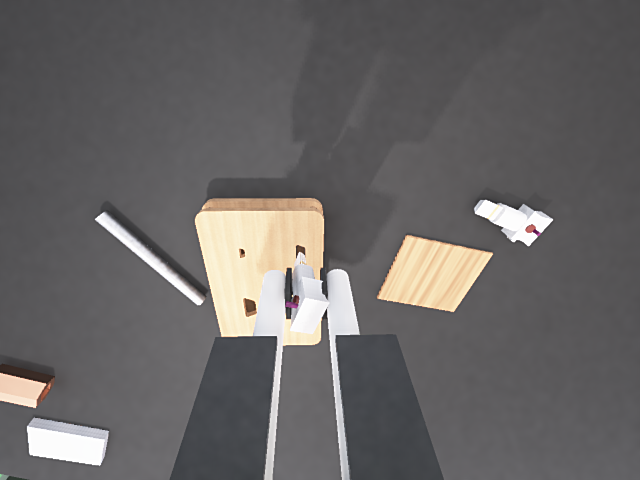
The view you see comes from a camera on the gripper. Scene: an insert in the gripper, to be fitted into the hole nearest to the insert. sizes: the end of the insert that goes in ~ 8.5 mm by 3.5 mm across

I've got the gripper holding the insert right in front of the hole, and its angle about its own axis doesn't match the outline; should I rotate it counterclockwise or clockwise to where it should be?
Rotate it 21° counterclockwise.

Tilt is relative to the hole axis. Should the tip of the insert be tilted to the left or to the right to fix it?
The tip should be tilted to the right.

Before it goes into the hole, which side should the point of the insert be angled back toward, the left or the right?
It should be angled back toward the right.

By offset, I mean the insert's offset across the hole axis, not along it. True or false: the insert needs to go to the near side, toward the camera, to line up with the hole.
False
